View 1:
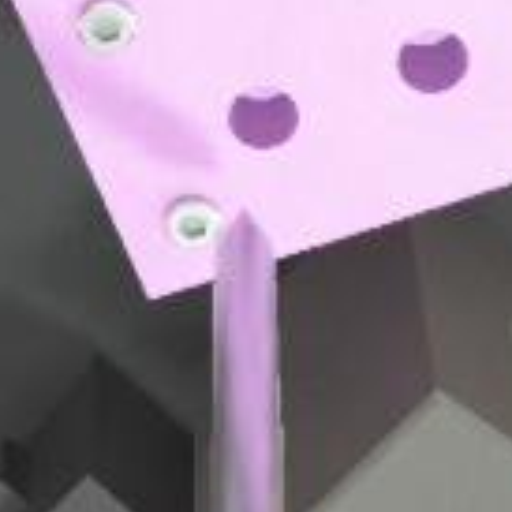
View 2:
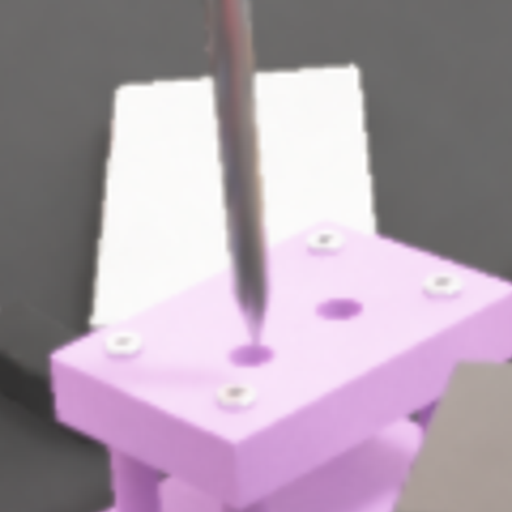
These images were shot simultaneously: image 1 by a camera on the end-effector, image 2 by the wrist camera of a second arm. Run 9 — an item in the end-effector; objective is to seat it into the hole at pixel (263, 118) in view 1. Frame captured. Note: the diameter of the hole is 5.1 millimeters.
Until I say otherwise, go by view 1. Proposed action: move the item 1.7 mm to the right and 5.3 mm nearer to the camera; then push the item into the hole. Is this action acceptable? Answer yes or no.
No. Tilt the item's back end 2.0 degrees further from the camera, pivoting on its tip. Then make that move, and push it straight in.
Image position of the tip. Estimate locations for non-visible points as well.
(243, 211)
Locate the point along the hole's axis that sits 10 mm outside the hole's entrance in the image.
(267, 188)
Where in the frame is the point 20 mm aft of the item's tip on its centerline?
(245, 365)
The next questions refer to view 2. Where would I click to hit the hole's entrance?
(250, 355)
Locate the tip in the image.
(256, 346)
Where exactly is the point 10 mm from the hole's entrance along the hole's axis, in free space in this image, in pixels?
(245, 267)
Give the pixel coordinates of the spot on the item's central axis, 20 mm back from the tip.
(240, 159)
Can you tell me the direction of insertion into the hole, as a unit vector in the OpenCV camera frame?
[0.14, 0.81, 0.57]
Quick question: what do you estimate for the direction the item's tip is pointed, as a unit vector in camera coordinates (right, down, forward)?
[0.16, 0.82, 0.54]
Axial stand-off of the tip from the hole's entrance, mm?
3.9 mm
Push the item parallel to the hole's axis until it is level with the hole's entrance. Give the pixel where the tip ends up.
(258, 381)
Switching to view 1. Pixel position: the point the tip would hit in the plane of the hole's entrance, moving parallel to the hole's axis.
(242, 183)
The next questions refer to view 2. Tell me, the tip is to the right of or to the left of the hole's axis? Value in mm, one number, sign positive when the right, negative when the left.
0.7
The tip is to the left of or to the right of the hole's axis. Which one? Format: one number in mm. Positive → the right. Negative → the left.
0.7
